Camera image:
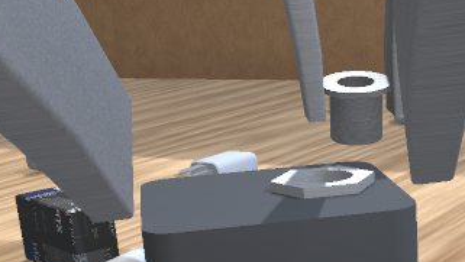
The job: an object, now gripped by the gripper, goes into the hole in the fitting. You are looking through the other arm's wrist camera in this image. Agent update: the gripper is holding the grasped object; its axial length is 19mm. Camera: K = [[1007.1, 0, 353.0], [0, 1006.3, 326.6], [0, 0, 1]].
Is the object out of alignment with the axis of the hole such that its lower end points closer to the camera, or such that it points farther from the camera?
farther

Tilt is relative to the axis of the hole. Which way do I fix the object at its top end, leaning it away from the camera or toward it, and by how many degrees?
Away from the camera, 10.4°

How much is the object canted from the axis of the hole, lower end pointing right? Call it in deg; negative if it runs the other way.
-1.9

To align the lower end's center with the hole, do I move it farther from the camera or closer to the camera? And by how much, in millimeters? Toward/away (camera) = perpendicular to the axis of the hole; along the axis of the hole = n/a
43 mm closer

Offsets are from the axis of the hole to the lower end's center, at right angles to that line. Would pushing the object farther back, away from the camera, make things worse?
Yes
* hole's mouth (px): x=322, y=176
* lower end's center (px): x=356, y=136
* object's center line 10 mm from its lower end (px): x=356, y=107
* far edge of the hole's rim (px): x=322, y=170
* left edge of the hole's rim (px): x=291, y=178
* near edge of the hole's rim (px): x=322, y=183
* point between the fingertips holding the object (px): x=357, y=114
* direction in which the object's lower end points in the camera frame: [0.02, 0.86, 0.51]
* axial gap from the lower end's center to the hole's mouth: 4 mm
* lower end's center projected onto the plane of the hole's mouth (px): x=357, y=148
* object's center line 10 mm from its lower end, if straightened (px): x=355, y=106
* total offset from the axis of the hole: 44 mm
